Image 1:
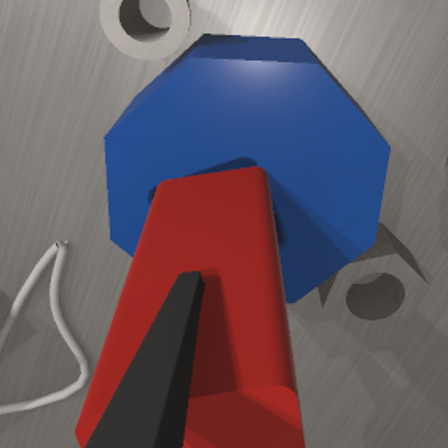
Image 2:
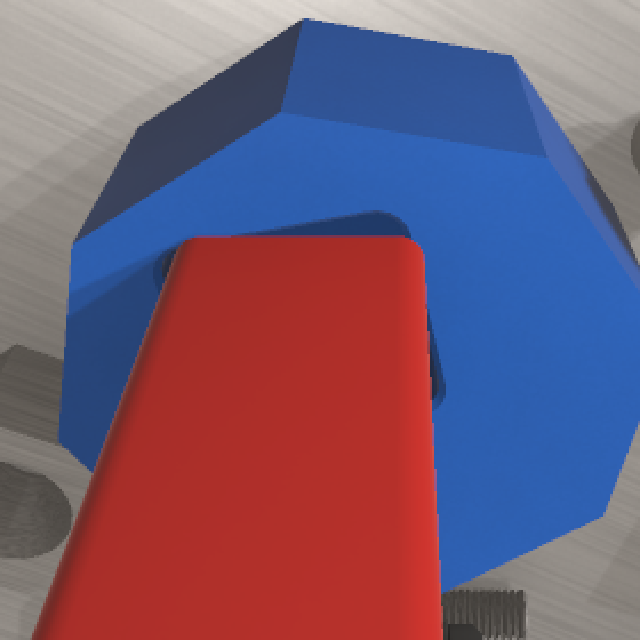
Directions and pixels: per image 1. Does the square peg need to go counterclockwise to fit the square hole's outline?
Yes
